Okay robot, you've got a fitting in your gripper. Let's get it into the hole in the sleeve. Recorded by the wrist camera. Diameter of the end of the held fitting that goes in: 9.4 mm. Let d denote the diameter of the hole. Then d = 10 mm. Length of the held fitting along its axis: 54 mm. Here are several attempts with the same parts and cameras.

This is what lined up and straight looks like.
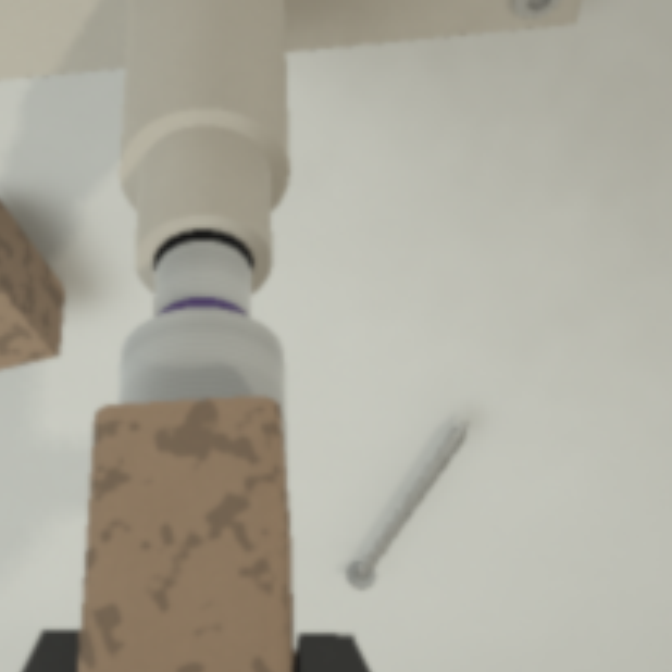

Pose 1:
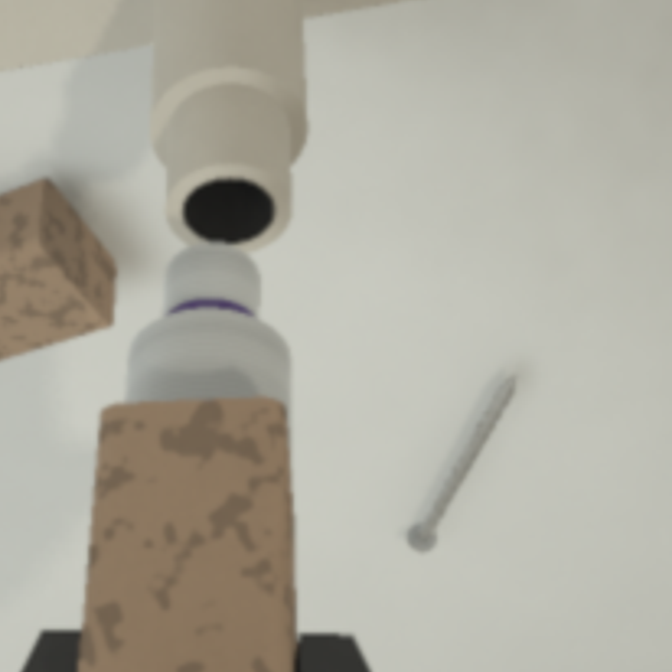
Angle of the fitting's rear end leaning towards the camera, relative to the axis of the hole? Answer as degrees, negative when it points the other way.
0
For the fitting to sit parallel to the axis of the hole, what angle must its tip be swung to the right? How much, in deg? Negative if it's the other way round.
-1
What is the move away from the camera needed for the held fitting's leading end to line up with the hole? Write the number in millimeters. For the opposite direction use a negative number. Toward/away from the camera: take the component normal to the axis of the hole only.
4

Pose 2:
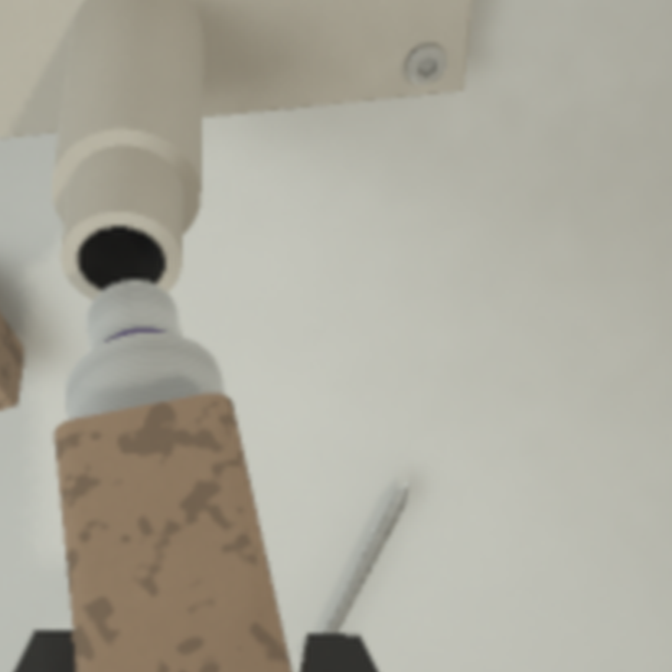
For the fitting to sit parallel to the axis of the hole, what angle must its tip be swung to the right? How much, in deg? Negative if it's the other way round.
9
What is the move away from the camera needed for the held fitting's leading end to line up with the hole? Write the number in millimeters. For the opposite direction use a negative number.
4

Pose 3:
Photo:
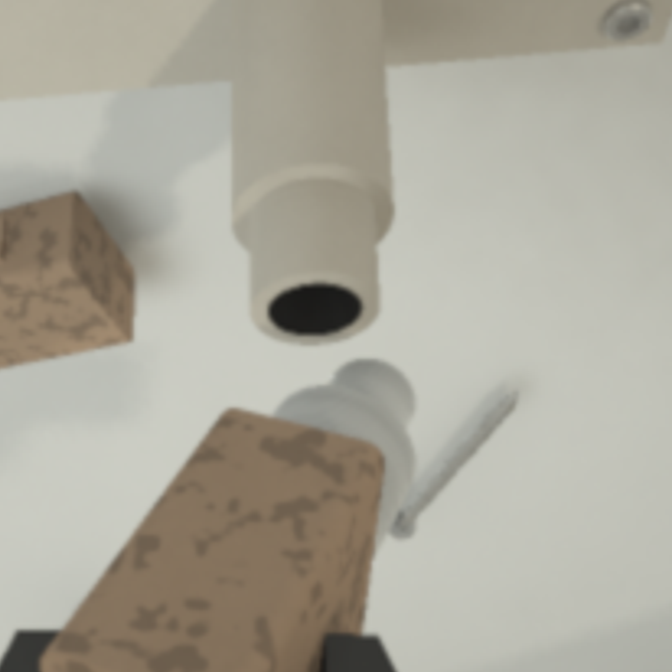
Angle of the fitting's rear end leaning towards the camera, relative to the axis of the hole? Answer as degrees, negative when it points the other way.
28
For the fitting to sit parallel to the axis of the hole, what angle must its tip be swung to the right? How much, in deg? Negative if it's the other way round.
-20
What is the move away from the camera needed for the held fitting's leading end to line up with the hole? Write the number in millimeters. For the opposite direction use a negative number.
-5

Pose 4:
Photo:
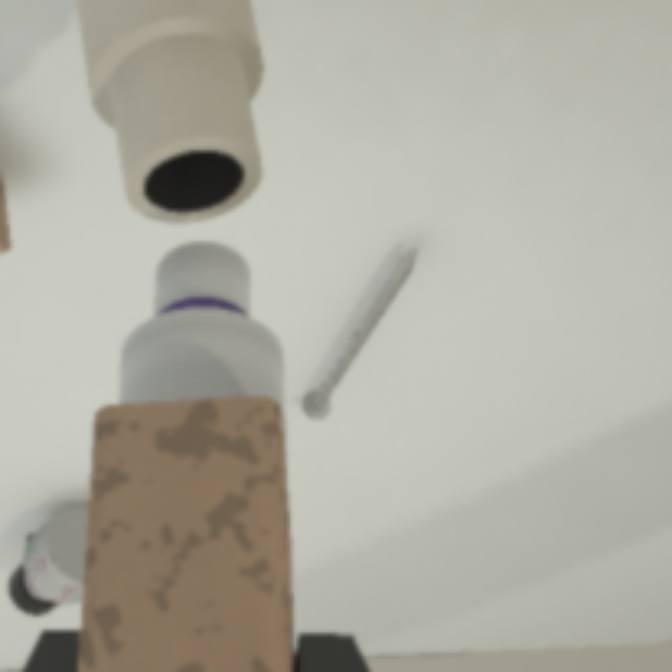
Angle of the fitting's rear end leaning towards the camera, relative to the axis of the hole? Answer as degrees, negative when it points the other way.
11
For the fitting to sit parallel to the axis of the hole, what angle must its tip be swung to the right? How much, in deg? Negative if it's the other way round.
-8
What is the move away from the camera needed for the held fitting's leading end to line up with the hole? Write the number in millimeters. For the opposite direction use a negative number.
-3

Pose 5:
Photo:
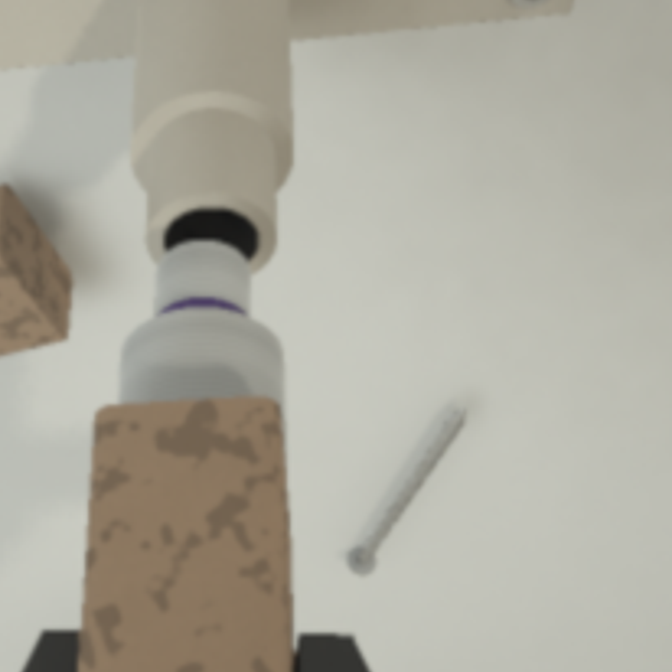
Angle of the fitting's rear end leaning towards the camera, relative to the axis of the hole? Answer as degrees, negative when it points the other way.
0
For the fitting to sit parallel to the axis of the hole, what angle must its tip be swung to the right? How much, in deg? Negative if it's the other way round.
0
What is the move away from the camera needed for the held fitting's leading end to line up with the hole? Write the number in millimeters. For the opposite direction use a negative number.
2

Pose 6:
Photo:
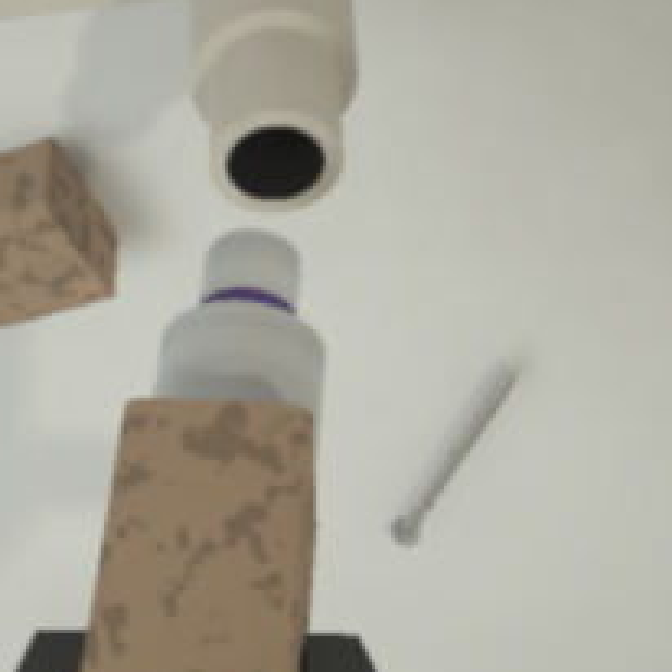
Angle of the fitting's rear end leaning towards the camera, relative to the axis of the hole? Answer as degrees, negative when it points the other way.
-3
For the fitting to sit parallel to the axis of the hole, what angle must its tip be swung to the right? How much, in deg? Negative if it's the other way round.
-6
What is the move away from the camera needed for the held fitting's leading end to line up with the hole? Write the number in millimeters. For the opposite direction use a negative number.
0

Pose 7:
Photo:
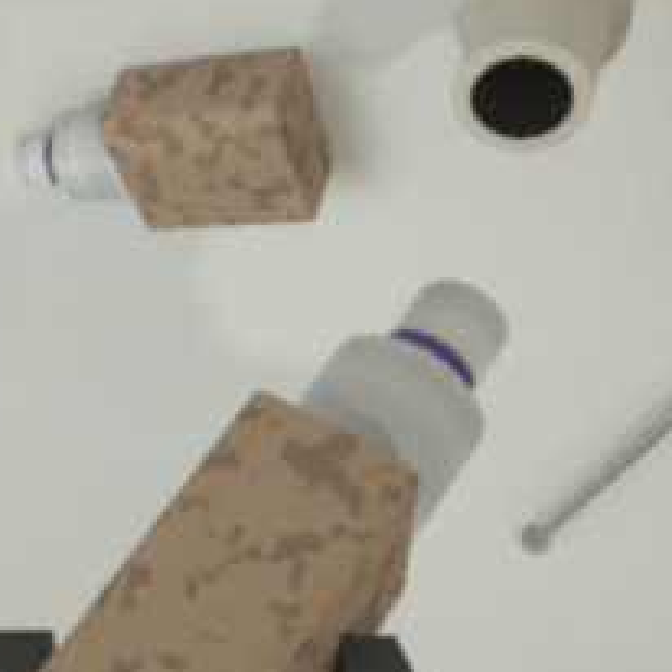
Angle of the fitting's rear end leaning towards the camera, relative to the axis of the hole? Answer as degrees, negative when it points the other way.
0
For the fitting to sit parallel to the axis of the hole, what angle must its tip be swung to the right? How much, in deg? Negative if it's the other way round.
-18
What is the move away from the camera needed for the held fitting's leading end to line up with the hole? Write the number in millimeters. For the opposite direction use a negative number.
-4
